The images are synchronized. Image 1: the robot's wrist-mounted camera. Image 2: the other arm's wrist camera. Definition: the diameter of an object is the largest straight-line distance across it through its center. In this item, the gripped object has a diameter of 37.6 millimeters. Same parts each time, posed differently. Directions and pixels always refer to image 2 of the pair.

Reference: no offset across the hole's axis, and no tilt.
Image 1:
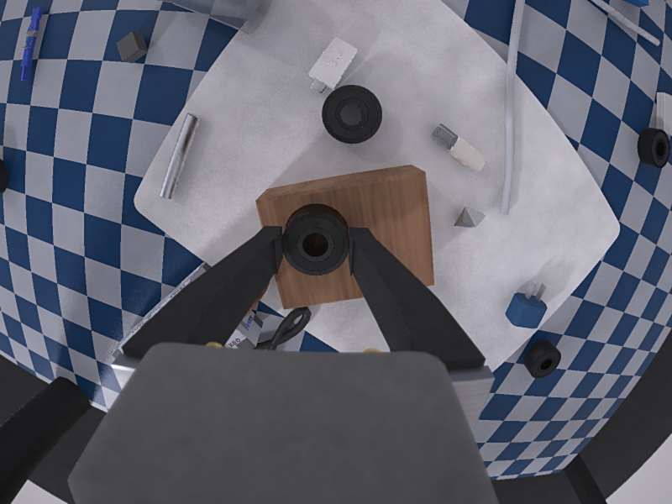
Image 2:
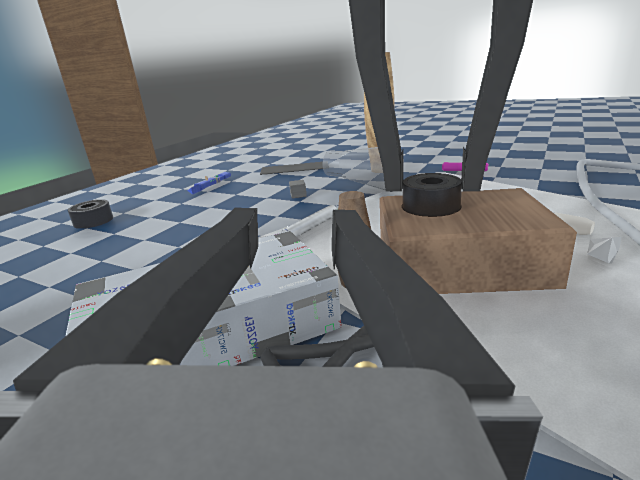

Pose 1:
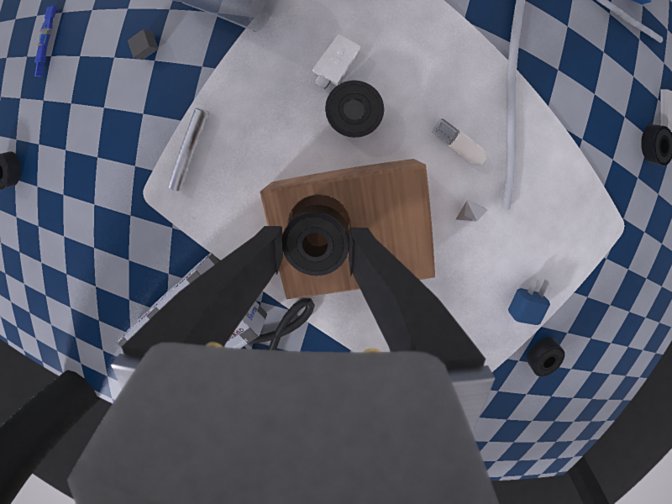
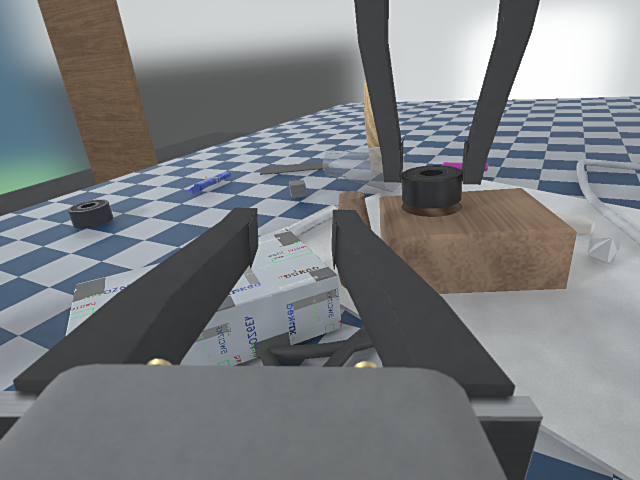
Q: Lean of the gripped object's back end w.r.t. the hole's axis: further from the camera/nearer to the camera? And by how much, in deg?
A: 0°
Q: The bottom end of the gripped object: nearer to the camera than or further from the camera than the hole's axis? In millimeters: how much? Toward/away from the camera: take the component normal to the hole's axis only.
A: nearer, 4.1 mm
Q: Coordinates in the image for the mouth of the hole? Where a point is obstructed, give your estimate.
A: x=431, y=205
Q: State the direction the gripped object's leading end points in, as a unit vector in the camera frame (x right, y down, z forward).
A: [0.11, 0.91, 0.40]

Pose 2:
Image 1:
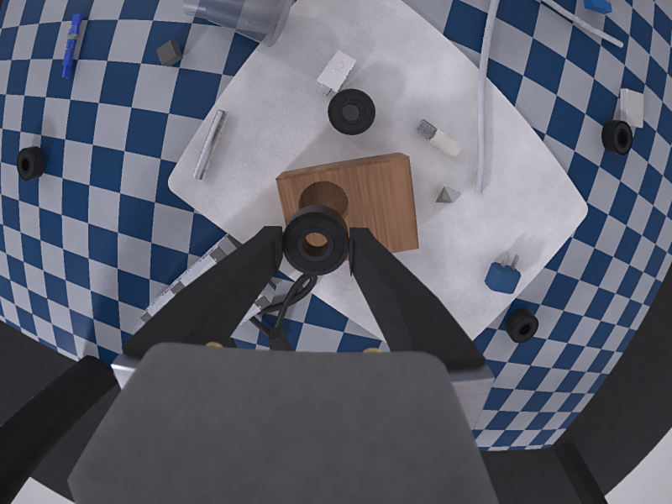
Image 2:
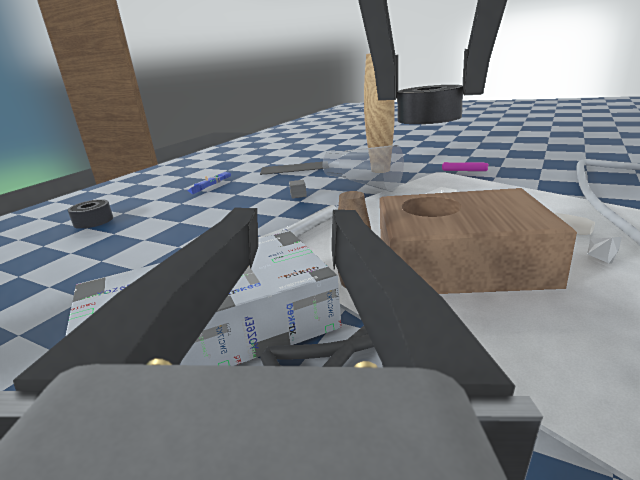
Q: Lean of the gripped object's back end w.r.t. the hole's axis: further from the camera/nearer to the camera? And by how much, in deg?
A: 0°
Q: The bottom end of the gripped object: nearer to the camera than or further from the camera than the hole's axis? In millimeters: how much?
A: nearer, 4.1 mm
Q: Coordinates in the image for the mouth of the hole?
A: x=431, y=205
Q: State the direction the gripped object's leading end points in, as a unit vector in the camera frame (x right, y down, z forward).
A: [0.10, 0.91, 0.41]

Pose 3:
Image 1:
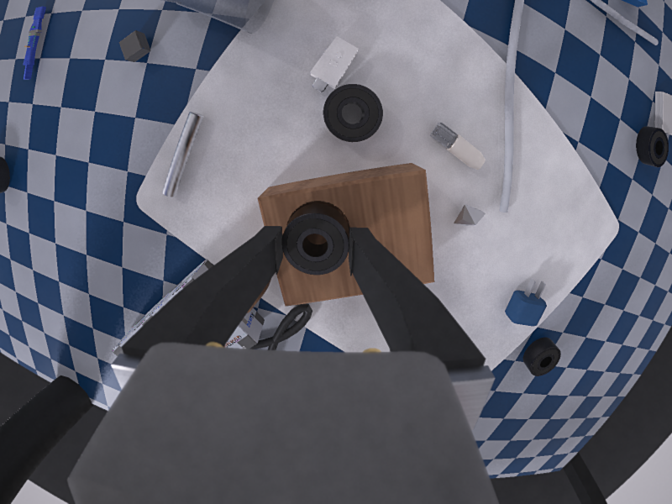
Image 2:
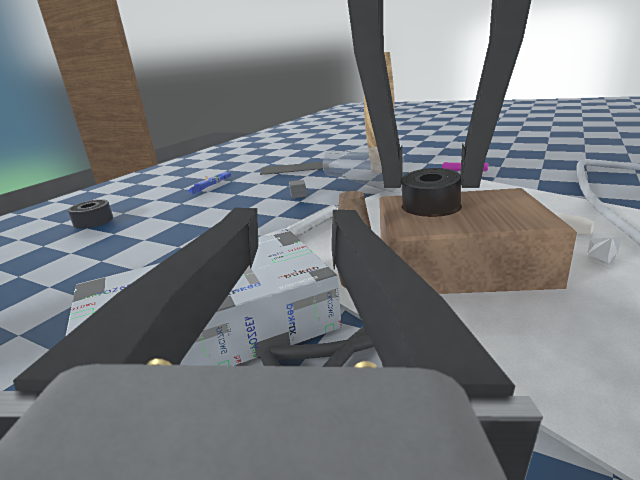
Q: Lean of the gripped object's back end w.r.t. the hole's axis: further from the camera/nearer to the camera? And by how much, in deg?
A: nearer, 4°
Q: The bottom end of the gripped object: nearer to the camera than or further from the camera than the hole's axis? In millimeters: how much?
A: nearer, 0.1 mm
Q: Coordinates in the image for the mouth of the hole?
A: x=431, y=205
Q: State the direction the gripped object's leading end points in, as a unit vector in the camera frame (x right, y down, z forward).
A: [0.15, 0.87, 0.46]

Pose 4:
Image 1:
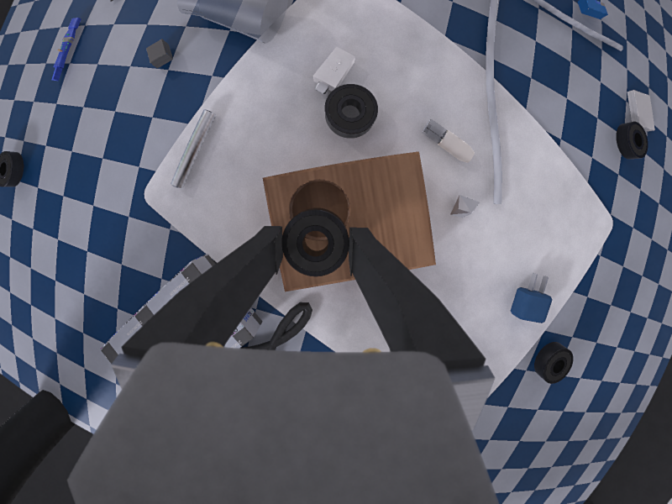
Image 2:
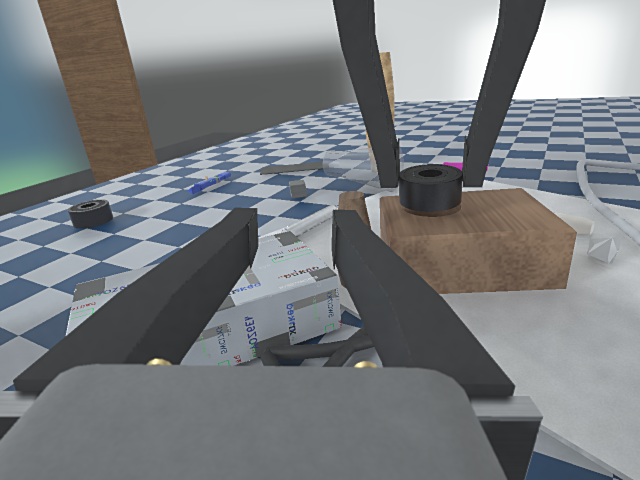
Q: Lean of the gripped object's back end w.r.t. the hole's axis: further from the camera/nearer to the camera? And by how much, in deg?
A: nearer, 2°
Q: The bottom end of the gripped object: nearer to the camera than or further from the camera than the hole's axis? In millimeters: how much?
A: nearer, 17.0 mm
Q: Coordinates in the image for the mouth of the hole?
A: x=431, y=205
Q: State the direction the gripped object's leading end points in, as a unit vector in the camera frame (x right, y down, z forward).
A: [0.10, 0.89, 0.45]
